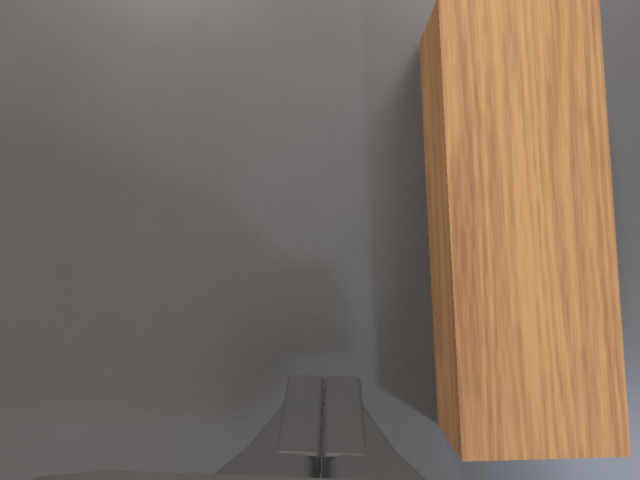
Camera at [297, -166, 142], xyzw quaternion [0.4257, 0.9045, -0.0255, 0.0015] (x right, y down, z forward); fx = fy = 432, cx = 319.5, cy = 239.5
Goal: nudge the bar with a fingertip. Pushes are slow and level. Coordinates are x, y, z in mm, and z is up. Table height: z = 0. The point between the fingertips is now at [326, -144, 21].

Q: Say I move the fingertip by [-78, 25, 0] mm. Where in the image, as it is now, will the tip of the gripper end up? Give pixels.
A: [570, 231]

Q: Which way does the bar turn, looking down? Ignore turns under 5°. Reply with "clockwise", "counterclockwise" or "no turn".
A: counterclockwise
